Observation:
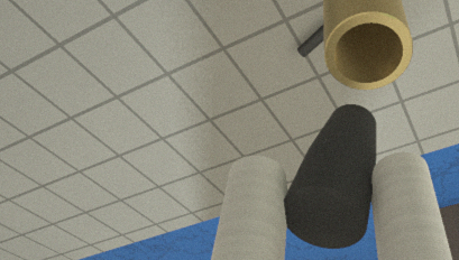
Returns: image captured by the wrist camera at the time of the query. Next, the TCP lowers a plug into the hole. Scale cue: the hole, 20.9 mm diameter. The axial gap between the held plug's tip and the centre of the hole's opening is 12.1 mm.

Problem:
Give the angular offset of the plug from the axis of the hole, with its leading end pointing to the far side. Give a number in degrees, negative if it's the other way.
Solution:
11

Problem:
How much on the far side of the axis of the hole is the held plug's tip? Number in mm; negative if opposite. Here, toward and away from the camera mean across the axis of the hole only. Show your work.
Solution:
Leading end at x=353, y=125, hole at x=368, y=54
Gap along the axis ≈ 12.1 mm
Pushed straight in, it lands at x=350, y=100
Its miss has a component of 43.0 px to the far side
Scale that way ≈ 2.57 px/mm
Offset = 43.0 / 2.57 = 16.7 mm
Answer: 16.7

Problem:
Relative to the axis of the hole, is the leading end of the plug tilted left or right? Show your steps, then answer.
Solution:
Leading end at x=353, y=125
30 mm back along its center line: x=333, y=186
If it were straight, that would be at x=359, y=200
The difference has a component of 23.0 px left
At about 3.75 px/mm, that's 23.0 / 3.75 = 6.1 mm
Its back end leans asin(6.1 / 30) = 12° that way, so its leading end points right
Answer: right
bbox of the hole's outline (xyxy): [334, 22, 403, 82]
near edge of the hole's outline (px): x=365, y=23
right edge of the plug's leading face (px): x=376, y=124
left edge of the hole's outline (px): x=334, y=59
